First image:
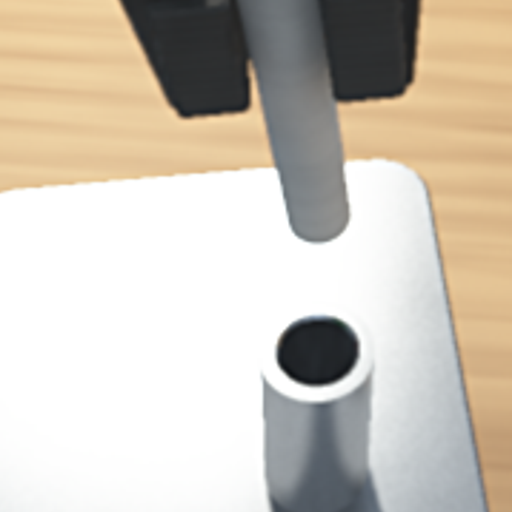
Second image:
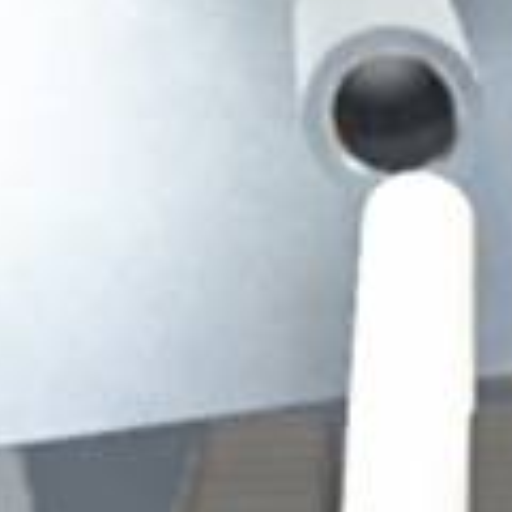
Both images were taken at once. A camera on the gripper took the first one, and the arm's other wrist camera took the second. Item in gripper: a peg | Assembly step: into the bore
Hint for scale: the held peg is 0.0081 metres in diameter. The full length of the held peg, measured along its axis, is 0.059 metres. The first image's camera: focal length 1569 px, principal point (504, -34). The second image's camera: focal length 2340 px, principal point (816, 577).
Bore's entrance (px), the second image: (394, 115)
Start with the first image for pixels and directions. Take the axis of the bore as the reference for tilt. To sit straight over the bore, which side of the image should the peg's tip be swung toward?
Left
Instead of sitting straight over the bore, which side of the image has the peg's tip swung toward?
Right
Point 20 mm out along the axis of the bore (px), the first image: (318, 262)
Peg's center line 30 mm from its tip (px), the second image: (411, 436)
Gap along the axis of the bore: 28.8 mm
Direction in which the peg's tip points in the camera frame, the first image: [-0.01, 0.59, 0.81]
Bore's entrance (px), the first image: (317, 349)
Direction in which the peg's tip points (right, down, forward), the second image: [-0.12, -0.59, 0.80]
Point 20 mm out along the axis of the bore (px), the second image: (409, 185)
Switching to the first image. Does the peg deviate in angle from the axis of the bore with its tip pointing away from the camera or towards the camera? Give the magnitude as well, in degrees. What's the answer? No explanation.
Away, 9.7 deg
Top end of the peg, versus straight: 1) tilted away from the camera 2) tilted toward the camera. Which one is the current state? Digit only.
2
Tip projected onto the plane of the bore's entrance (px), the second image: (396, 114)
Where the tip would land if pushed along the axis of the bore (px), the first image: (318, 349)
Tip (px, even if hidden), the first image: (319, 219)
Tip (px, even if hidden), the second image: (419, 219)
